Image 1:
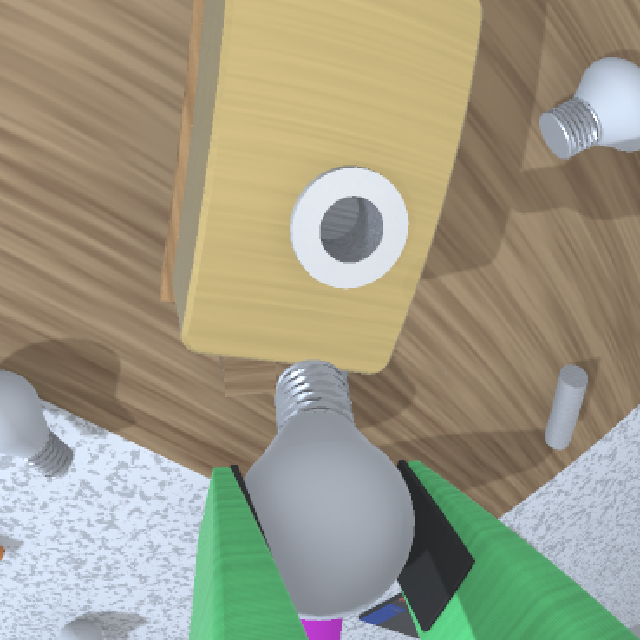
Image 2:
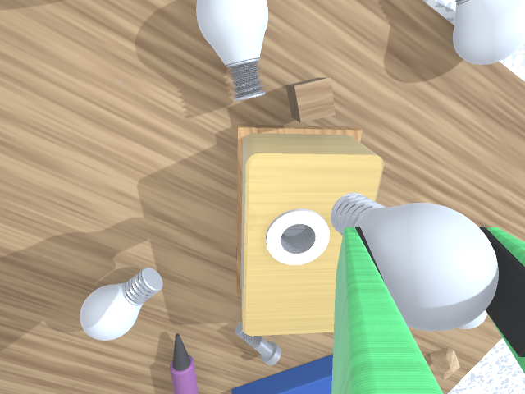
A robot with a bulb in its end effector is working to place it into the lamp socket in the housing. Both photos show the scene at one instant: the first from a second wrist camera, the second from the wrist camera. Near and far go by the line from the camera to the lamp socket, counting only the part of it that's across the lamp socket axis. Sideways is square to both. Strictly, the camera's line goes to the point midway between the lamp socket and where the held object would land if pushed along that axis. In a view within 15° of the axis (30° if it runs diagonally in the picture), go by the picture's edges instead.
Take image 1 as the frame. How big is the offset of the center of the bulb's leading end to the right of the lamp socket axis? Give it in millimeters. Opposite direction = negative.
-24.6
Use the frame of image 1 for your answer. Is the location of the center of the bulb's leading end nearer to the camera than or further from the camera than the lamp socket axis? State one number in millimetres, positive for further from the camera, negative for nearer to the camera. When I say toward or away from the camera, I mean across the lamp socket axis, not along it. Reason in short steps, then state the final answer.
Image 1: leading end at (311, 387), lamp socket at (352, 230)
Image 2: leading end at (349, 212), lamp socket at (298, 239)
Let g be the gap along the axis, d the offset away from image 1's camera, and s the offset to the right in image 1
s ≈ -24.6 mm
In image 1 it looks 13.7 mm out along the axis: 0.48 g + 0.85 d + 0.2 s = 13.7
In image 2 it looks -2.5 mm out along the axis: 0.58 g - 0.73 d + 0.37 s = -2.5
Solving: g = 22.8 mm, d = 9.0 mm
=> 9.0
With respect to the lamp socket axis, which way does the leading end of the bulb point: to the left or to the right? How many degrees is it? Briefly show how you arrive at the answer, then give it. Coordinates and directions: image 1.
Leading end at (311, 387)
30 mm back along its center line: (321, 522)
If it were straight, that would be at (360, 512)
The difference has a component of 38.1 px to the left
At about 6.75 px/mm, that's 38.1 / 6.75 = 5.6 mm
Its rear end leans asin(5.6 / 30) = 11° that way, so its leading end points to the right
=> 11° right
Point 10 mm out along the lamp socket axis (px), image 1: (371, 248)
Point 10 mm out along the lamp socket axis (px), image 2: (303, 253)
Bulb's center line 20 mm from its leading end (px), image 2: (390, 242)
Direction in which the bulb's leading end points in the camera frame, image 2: [-0.26, -0.32, 0.91]
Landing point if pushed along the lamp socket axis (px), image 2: (328, 184)
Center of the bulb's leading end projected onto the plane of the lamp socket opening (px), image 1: (283, 327)
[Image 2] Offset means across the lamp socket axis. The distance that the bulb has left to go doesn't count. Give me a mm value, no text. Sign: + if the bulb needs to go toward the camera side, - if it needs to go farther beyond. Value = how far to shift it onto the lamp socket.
-16.5
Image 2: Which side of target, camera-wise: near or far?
Near.
